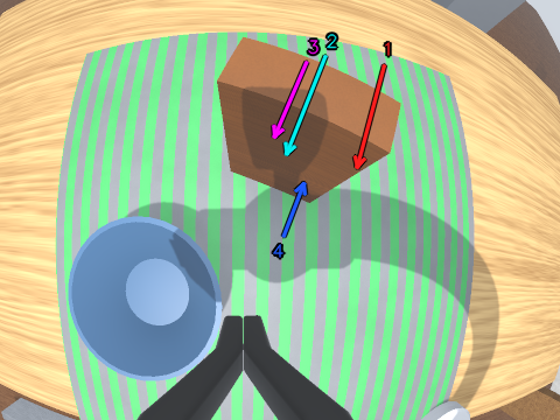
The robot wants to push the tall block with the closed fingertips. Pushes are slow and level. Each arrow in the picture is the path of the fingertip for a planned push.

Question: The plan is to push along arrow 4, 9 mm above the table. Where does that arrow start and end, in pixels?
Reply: From (283, 235) to (303, 183)

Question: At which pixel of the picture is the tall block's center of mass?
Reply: (289, 144)

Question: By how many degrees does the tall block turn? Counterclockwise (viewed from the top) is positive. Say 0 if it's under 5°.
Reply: 23
